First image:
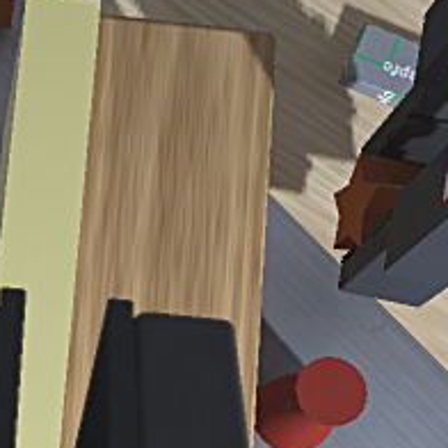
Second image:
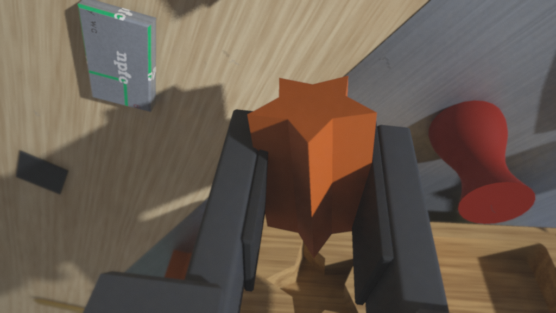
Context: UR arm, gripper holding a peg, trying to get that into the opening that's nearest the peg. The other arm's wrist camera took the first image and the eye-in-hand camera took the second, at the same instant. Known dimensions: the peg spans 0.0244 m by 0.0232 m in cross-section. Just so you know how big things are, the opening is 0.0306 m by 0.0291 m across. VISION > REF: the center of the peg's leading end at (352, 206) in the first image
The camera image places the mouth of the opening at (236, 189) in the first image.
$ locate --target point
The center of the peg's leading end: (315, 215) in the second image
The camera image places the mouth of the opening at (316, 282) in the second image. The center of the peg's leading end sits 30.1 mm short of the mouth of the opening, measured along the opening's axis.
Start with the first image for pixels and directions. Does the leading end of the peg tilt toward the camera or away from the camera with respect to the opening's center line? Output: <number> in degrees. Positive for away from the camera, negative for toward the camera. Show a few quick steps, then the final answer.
Leading end at (352, 206)
10 mm back along its center line: (390, 210)
If it were straight, that would be at (392, 210)
The difference has a component of 1.3 px away from the camera
At about 1.52 px/mm, that's 1.3 / 1.52 = 0.9 mm
Its tail end leans asin(0.9 / 10) = 5° that way, so its leading end points toward the camera
Answer: -5

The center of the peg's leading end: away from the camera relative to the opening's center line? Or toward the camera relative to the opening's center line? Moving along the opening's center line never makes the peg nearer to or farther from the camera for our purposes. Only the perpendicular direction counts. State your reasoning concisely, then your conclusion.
The first image: leading end at (352, 206), opening at (236, 189)
The second image: leading end at (315, 215), opening at (316, 282)
Let g be the gap along the axis, d the offset away from the first image's camera, and s the offset downward in the first image
s ≈ 0.9 mm
In the first image it looks 28.5 mm out along the axis: 0.97 g - 0.23 d = 28.5
In the second image it looks 16.3 mm out along the axis: 0.43 g + 0.82 d + 0.38 s = 16.3
Solving: g = 30.2 mm, d = 3.6 mm
Answer: away

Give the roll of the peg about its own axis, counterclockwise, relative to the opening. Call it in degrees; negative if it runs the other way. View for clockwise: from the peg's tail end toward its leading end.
18
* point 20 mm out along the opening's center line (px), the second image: (317, 249)
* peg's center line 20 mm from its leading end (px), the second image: (313, 157)
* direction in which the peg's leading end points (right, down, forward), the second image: [0.09, 0.76, 0.65]
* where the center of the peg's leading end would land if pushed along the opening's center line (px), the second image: (314, 270)
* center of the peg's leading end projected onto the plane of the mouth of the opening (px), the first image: (231, 193)
